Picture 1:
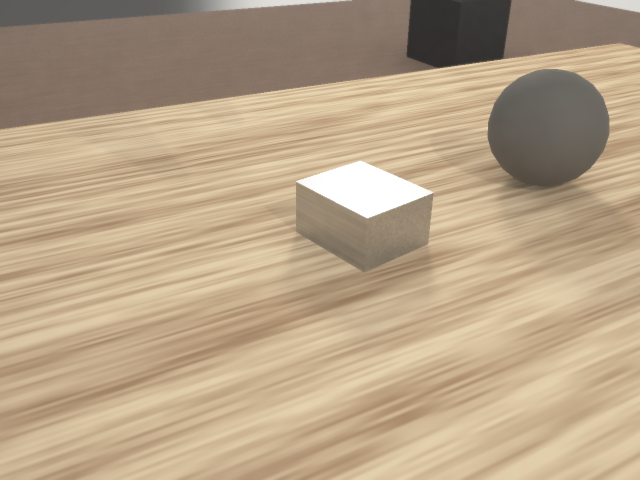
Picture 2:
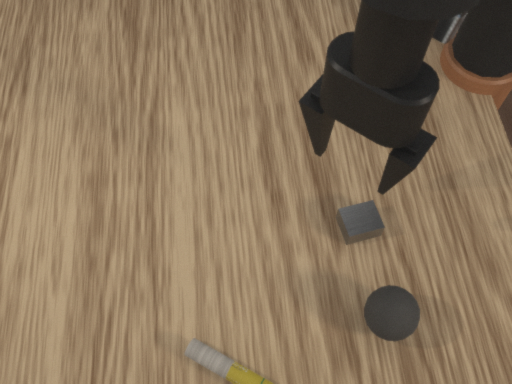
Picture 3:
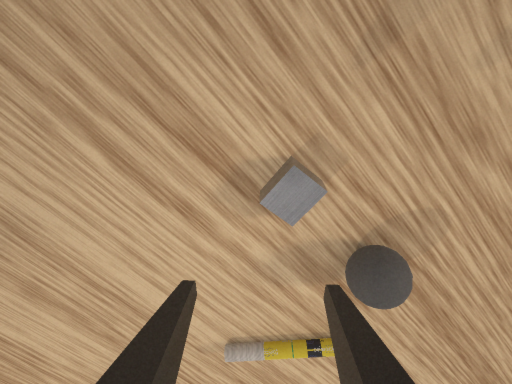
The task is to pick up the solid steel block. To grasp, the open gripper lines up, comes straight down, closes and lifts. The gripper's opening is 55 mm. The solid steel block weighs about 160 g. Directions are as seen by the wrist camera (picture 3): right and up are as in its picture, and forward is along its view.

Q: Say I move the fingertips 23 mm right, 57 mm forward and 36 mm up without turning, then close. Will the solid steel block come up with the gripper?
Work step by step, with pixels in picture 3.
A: Open fingertips: (251, 198) and (336, 200)
Their height above the table: 25 mm
Way in: clear.
Between the pads: nothing. They close 6 mm short of it.
Answer: No

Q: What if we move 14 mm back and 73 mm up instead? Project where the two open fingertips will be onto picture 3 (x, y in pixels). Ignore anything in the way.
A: (187, 106) and (334, 108)

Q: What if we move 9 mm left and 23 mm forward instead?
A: (189, 270) and (295, 273)

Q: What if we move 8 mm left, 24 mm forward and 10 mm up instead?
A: (191, 250) and (297, 253)

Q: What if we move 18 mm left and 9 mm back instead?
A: (145, 295) and (285, 299)

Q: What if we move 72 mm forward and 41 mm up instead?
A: (219, 191) and (297, 193)

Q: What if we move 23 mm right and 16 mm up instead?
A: (248, 248) and (377, 252)

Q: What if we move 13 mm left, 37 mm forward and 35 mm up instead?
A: (188, 203) and (284, 205)

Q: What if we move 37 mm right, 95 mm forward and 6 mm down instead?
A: (270, 250) and (339, 252)
